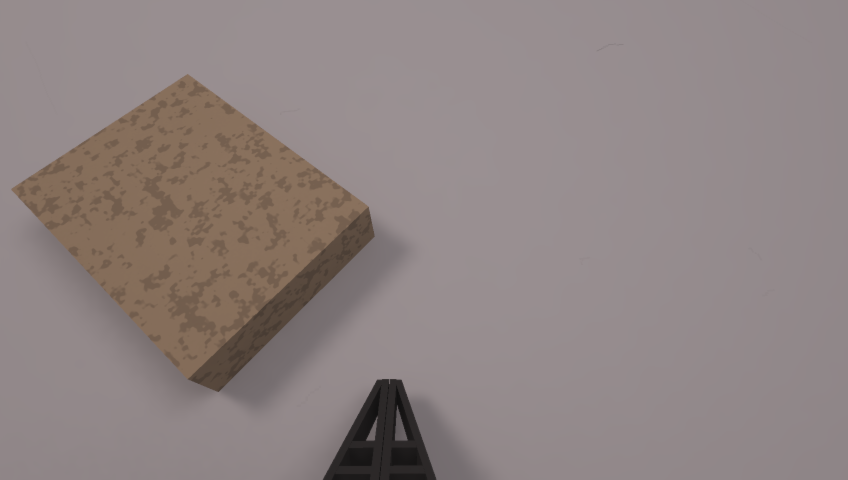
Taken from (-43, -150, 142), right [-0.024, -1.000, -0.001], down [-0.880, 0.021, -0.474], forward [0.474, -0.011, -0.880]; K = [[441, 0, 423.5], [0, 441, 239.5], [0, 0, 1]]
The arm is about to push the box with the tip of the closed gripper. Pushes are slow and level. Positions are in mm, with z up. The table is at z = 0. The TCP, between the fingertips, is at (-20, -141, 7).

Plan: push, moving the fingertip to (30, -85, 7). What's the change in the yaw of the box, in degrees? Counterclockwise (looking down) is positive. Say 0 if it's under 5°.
0

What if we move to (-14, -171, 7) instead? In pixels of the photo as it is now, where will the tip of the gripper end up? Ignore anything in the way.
(490, 366)

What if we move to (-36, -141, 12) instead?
(387, 446)
